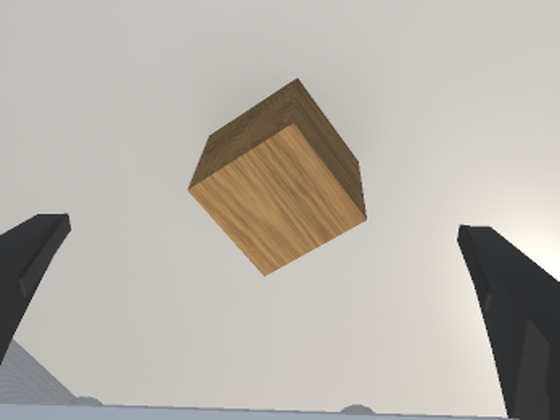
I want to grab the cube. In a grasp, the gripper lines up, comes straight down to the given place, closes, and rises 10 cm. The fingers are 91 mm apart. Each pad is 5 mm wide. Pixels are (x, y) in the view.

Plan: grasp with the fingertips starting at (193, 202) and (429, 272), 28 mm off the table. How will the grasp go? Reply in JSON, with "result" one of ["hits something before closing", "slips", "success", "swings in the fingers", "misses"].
{"result": "slips"}
